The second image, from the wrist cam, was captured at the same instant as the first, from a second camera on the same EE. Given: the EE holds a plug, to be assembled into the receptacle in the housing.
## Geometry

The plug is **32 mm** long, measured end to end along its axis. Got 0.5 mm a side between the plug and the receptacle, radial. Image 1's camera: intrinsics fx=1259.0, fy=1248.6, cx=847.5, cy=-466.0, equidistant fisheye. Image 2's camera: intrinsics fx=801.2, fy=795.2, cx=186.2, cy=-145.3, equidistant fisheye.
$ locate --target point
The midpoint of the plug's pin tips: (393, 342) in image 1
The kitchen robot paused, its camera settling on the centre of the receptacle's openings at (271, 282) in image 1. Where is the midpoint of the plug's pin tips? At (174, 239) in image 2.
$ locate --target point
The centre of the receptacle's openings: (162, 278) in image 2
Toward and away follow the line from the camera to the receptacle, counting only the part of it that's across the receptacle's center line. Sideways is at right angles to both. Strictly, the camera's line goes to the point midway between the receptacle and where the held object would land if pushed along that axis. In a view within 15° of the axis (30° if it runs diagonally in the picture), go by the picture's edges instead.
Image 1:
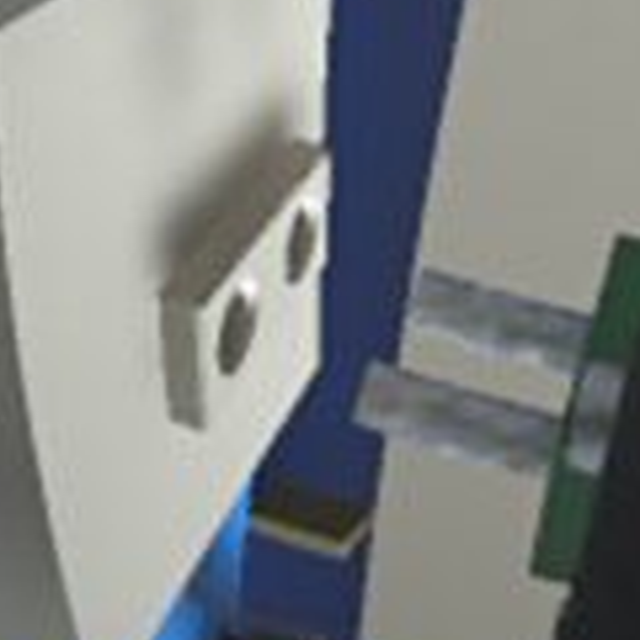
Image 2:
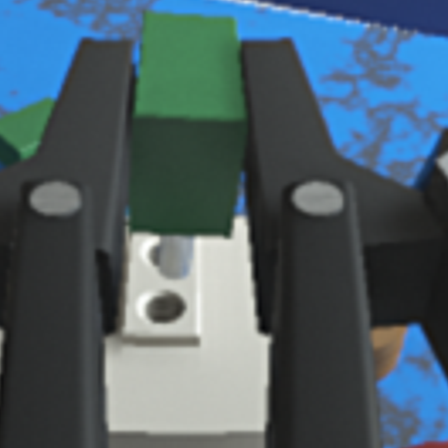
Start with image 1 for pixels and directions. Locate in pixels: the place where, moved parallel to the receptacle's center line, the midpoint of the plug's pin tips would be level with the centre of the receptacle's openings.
(270, 306)
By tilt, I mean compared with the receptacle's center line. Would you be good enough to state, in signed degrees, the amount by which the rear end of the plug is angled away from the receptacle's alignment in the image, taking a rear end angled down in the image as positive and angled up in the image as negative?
+3°
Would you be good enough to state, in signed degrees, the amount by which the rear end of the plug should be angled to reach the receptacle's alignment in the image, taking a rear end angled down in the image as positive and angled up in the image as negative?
-3°
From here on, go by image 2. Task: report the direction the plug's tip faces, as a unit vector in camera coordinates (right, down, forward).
[-0.07, 0.95, 0.29]
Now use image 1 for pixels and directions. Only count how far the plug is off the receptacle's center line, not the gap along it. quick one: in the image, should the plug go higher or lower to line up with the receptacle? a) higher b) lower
a
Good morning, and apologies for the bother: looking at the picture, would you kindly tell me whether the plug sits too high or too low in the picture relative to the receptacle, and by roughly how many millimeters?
Too low, by 2 mm
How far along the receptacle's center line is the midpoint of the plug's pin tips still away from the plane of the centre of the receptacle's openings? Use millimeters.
9 mm
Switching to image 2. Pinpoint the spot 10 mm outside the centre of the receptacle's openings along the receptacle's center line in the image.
(161, 233)
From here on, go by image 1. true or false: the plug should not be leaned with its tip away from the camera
false
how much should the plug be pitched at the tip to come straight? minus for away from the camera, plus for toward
-3°
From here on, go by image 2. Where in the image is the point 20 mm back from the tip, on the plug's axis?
(183, 135)
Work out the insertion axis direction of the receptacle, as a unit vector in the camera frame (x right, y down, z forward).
[0.00, 0.96, 0.29]
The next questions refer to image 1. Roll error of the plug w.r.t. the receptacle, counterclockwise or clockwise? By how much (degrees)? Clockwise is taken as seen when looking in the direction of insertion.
0 degrees
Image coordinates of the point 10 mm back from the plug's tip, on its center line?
(534, 384)
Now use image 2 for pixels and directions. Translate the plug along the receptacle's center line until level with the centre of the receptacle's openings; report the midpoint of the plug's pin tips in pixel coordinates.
(175, 279)
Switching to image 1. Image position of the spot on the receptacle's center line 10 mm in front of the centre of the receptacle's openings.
(408, 322)
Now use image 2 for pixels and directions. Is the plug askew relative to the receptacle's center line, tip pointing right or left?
Left
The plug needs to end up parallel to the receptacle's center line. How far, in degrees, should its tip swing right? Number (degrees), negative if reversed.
4
